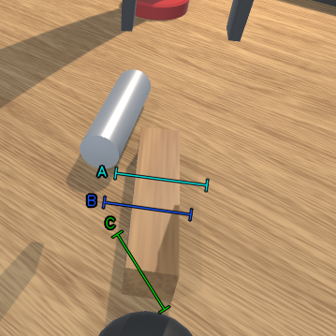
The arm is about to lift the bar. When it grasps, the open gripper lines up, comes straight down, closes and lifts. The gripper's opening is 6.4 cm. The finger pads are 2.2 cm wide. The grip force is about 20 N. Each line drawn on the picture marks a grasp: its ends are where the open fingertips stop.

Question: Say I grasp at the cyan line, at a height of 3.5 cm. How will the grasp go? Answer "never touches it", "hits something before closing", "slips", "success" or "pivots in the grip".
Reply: never touches it
